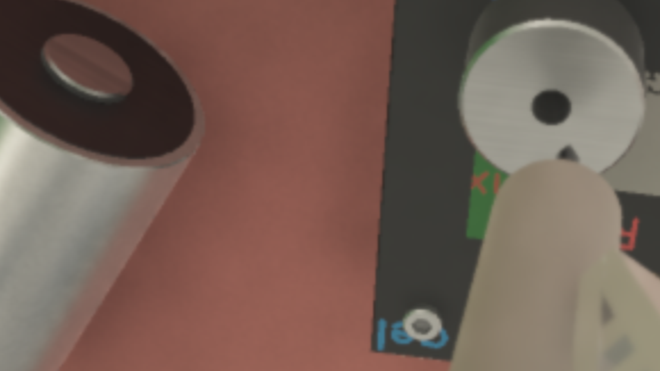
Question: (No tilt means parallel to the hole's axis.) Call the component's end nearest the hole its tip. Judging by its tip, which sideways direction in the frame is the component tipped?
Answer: Right

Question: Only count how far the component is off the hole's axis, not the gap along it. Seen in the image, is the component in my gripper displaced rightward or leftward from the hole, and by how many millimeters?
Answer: Rightward, 2 mm

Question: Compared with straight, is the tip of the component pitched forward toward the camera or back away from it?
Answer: The tip is pitched back away from the camera.

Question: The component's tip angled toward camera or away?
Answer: away

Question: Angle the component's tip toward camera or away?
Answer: toward

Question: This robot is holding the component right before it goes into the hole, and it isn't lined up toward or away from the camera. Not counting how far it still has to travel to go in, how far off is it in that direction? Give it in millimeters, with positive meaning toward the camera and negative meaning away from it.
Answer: -2 mm

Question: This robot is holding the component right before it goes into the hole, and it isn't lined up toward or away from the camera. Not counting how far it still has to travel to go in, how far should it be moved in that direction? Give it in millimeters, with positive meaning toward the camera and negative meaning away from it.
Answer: +2 mm

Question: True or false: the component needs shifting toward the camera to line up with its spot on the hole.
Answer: True
